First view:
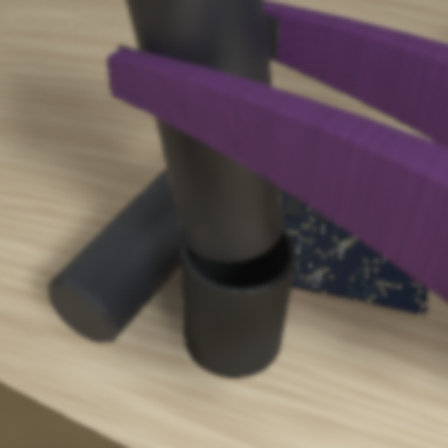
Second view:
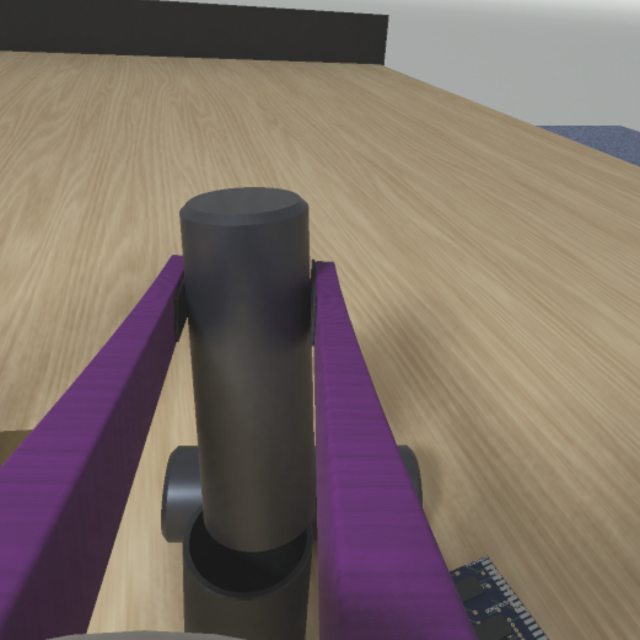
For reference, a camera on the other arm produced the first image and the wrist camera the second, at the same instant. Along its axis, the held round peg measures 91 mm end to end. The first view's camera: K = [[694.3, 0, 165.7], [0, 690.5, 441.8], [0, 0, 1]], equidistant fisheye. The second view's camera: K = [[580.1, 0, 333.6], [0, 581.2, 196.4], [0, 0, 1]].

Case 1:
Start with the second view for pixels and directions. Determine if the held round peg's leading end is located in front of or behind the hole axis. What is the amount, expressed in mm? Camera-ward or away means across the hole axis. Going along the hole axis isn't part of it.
4.2 mm behind
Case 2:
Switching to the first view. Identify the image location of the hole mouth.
(239, 248)
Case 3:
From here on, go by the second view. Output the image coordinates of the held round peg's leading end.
(260, 511)
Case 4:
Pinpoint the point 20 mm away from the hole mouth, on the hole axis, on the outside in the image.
(250, 479)
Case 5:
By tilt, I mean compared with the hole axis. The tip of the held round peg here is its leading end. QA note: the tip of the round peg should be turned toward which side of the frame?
Left
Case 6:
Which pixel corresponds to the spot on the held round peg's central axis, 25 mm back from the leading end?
(256, 434)
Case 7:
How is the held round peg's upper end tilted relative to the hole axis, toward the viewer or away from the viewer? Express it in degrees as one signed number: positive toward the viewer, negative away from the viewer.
-6.6
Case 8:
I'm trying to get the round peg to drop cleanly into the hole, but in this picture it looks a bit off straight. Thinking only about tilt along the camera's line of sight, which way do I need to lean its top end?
Toward the camera
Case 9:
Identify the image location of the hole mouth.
(248, 535)
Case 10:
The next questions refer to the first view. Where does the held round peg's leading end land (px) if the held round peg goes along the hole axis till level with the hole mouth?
(232, 237)
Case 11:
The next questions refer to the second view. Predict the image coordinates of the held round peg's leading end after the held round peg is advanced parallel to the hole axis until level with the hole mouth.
(260, 521)
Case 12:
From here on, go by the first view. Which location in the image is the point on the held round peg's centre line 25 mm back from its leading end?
(223, 168)
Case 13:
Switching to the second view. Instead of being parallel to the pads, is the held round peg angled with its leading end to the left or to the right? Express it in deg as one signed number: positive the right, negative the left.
+4.5
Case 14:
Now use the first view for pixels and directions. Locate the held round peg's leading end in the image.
(232, 228)
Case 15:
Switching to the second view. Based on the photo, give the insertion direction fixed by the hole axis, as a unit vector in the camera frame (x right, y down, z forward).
[-0.07, 0.94, 0.34]
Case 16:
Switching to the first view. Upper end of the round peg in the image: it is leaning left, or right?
left
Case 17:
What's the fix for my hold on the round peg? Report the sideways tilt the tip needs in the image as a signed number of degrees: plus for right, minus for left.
-7.8°
